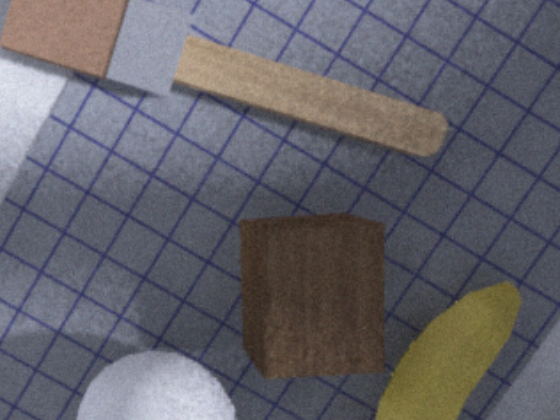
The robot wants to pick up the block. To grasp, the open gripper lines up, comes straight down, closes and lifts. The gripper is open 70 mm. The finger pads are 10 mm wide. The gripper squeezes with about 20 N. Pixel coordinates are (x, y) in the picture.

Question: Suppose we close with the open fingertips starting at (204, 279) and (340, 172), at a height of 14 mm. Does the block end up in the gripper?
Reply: No.
